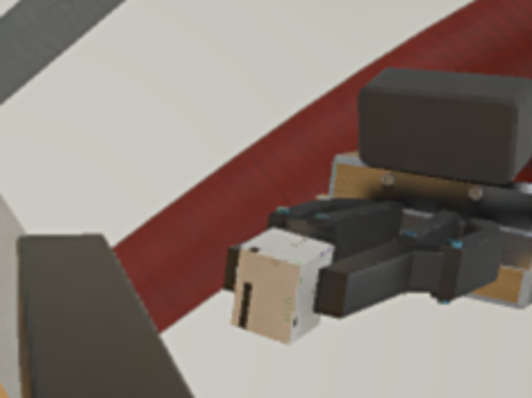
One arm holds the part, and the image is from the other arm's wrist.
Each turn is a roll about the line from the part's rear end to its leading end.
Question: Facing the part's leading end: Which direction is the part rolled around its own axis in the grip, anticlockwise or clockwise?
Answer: clockwise
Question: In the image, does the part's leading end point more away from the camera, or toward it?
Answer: toward
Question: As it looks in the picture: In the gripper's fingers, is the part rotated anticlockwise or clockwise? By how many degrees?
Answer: 5° clockwise
